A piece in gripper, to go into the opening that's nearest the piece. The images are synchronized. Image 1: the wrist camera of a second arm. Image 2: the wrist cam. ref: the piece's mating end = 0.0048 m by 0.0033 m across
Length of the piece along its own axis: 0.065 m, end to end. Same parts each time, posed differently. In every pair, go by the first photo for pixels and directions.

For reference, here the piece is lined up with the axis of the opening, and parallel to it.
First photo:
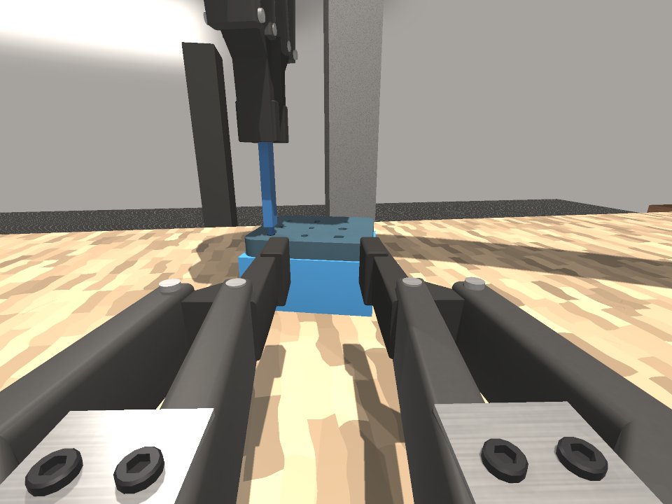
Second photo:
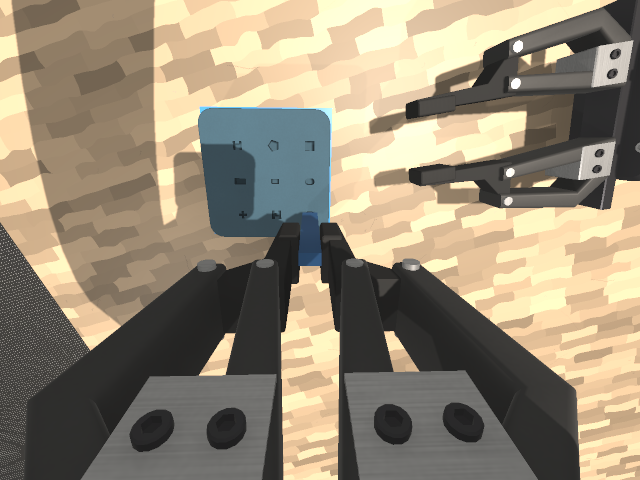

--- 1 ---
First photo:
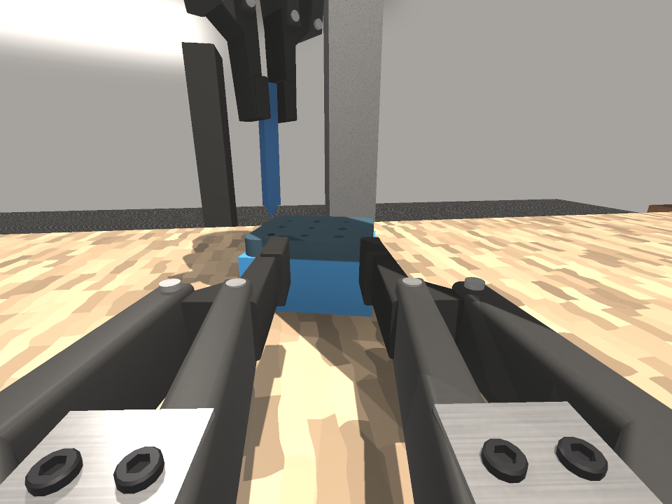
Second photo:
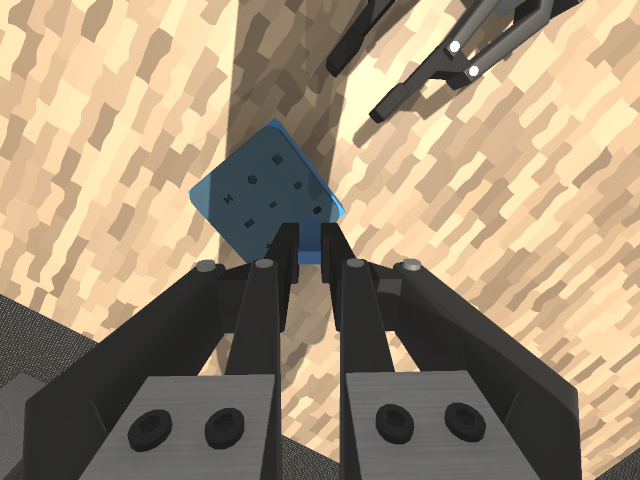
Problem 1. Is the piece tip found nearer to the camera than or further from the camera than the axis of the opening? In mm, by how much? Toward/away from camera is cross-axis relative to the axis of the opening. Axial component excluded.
3.1 mm further

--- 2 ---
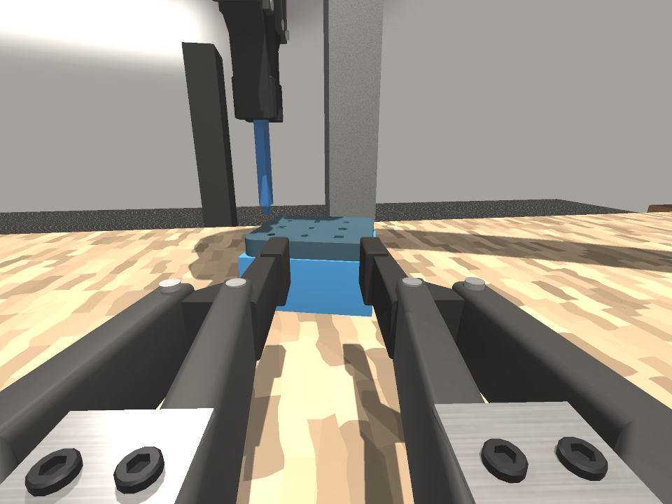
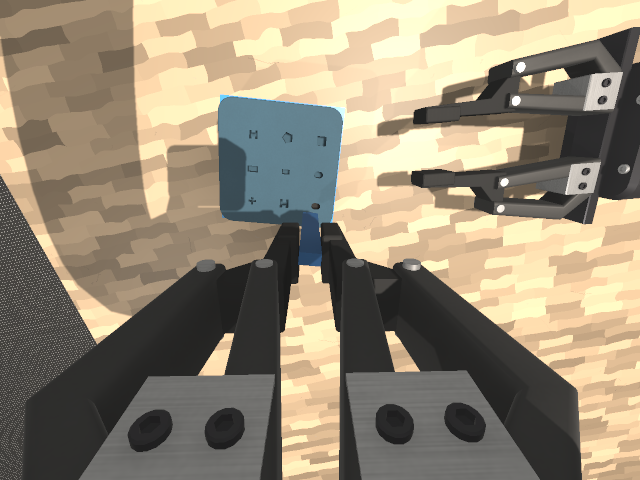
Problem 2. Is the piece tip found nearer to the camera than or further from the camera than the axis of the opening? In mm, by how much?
4.1 mm further

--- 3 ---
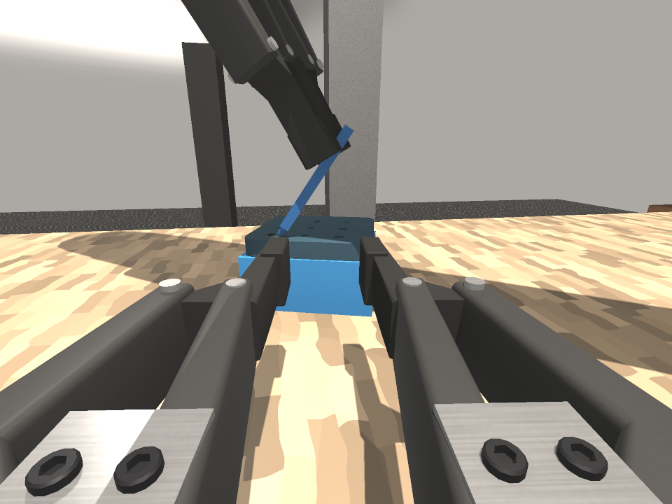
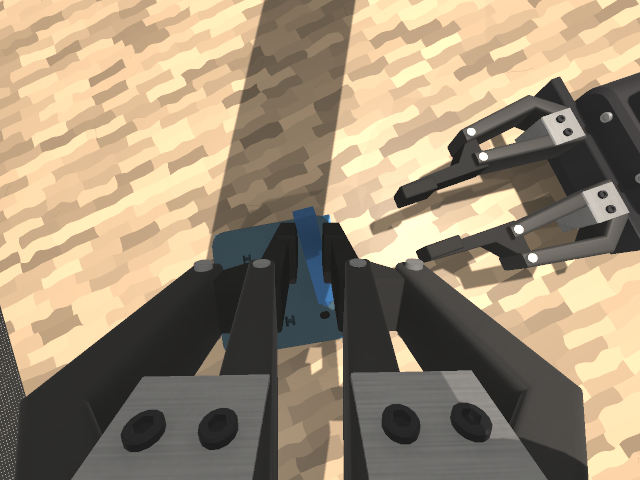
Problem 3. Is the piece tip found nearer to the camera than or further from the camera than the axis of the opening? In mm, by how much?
3.8 mm nearer
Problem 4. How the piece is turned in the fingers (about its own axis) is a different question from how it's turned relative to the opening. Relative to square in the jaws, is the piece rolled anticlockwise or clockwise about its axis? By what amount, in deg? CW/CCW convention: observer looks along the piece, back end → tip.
11° anticlockwise

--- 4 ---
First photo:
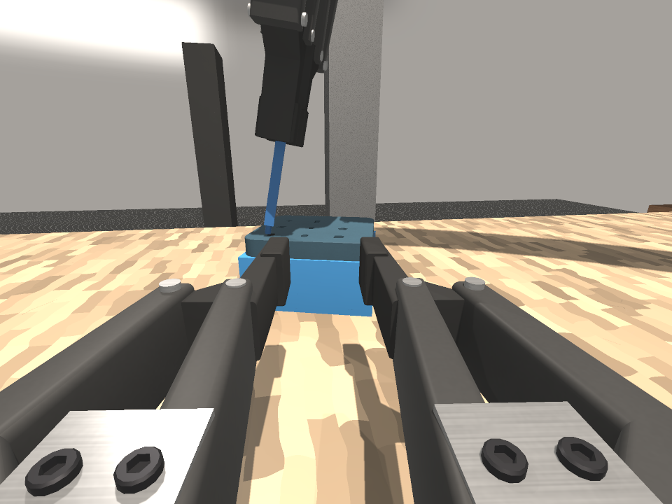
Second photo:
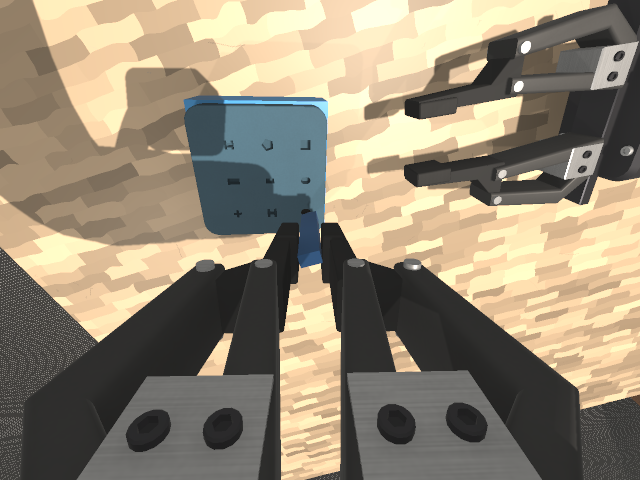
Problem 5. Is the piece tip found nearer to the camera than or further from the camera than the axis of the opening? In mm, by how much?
1.8 mm nearer

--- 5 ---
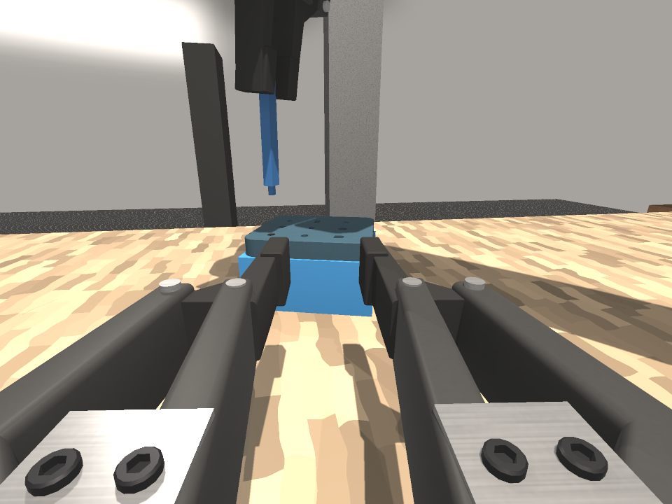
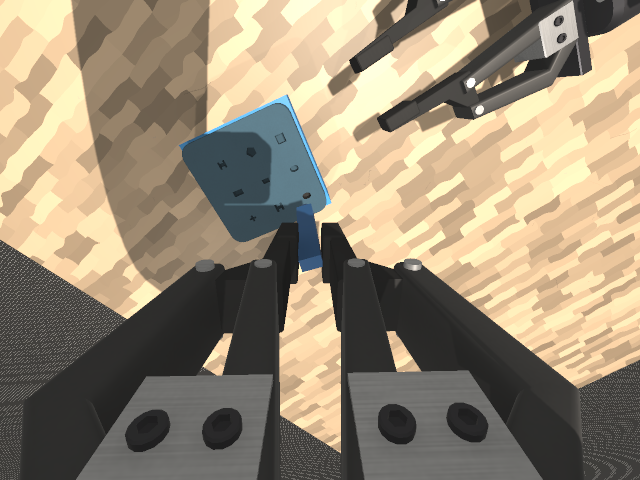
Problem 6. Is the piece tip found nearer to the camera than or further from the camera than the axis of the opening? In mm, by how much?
0.8 mm further
